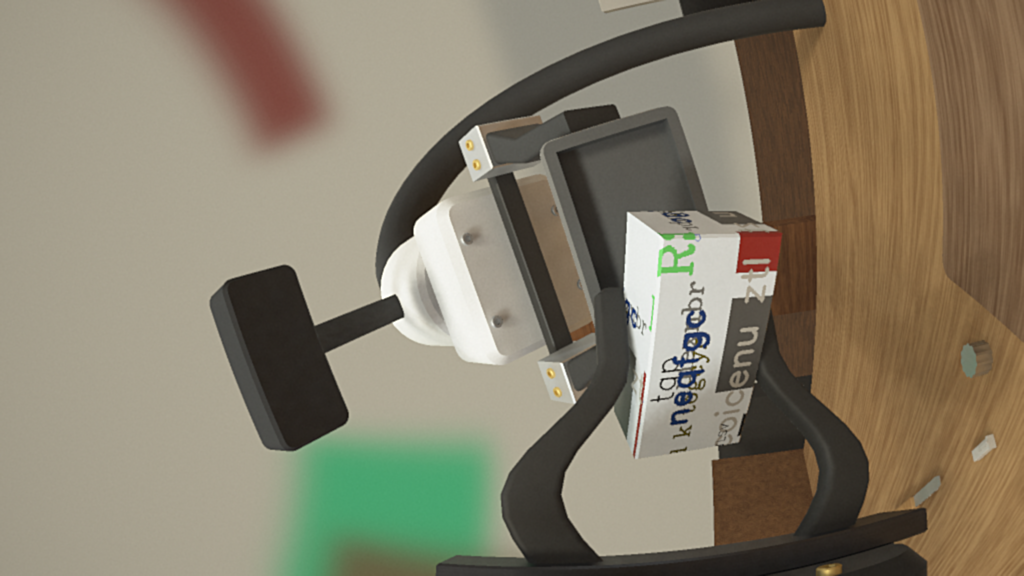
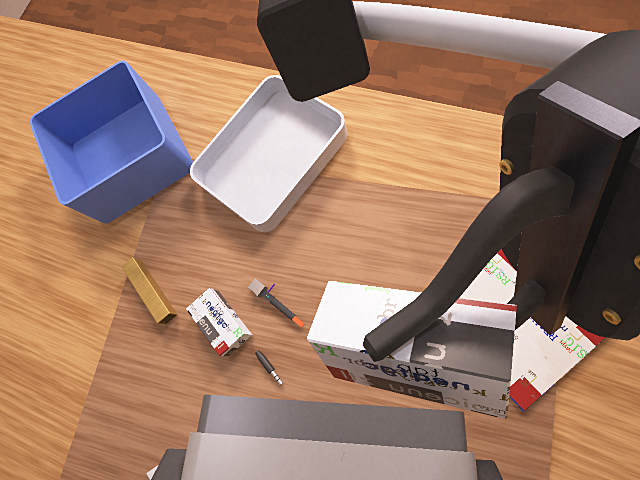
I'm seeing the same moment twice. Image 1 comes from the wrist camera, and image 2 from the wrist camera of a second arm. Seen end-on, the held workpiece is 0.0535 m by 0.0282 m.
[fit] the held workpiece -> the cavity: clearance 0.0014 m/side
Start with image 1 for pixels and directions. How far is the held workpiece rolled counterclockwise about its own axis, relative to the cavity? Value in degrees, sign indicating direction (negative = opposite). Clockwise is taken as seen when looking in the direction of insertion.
-17
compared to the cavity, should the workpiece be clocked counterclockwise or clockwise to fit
counterclockwise
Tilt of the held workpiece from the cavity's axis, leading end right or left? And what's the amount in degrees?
left, 12 degrees
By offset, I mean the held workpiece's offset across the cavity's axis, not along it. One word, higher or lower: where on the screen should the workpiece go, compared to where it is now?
higher
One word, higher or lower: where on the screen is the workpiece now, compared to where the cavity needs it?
lower
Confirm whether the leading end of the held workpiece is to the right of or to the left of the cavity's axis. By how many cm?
right, 0.70 cm
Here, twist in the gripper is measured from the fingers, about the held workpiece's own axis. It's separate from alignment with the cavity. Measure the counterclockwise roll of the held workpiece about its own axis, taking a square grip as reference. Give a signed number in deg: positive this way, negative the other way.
-1
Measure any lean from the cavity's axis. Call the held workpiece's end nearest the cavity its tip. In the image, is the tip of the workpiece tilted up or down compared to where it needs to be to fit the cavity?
up
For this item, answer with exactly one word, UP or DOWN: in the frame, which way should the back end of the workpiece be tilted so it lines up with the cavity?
UP
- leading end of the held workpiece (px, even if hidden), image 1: (674, 316)
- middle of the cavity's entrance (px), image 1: (645, 236)
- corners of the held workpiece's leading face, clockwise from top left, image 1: (629, 213), (732, 213), (705, 396), (615, 407)
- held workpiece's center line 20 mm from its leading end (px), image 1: (707, 354)
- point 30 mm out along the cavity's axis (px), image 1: (665, 245)
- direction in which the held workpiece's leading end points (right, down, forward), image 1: [-0.08, -0.36, 0.93]
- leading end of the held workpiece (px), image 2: (405, 379)
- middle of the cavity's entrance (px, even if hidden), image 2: (332, 410)
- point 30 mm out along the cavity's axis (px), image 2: (337, 305)
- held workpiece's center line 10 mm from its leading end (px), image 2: (412, 347)
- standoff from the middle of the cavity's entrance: 0.93 cm
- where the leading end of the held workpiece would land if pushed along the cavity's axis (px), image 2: (406, 415)
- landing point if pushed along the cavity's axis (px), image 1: (667, 308)
